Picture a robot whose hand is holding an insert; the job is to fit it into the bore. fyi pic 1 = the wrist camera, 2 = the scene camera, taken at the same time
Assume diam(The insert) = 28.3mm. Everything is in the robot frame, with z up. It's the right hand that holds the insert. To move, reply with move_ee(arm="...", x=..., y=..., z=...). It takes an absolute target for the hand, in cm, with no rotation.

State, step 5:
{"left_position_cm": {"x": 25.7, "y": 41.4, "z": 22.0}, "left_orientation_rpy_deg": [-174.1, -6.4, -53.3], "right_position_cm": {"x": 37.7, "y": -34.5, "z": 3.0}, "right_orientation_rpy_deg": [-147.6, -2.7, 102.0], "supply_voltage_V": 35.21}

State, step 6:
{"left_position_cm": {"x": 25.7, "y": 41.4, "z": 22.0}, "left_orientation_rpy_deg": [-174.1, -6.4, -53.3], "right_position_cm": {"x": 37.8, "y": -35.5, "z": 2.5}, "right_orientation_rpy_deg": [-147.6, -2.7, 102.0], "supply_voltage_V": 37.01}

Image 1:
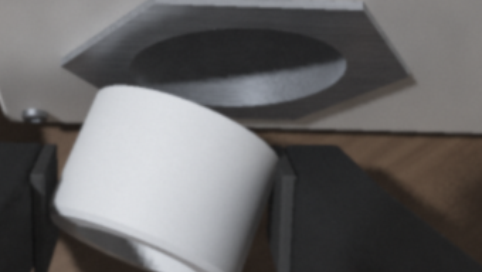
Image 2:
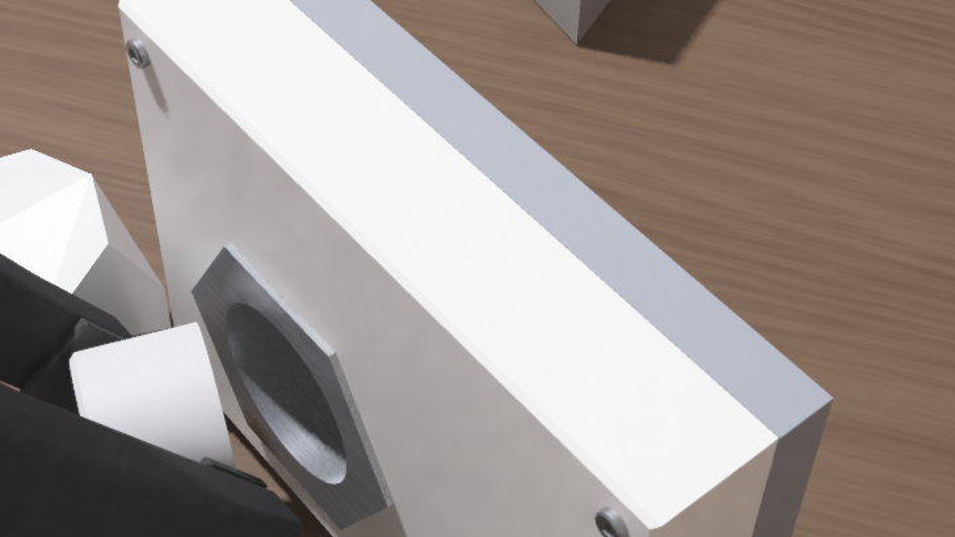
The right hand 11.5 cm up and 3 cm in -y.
move_ee(arm="right", x=37.8, y=-38.5, z=14.0)
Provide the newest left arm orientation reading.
[-174.1, -6.4, -53.3]
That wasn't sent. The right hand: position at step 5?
{"x": 37.7, "y": -34.5, "z": 3.0}
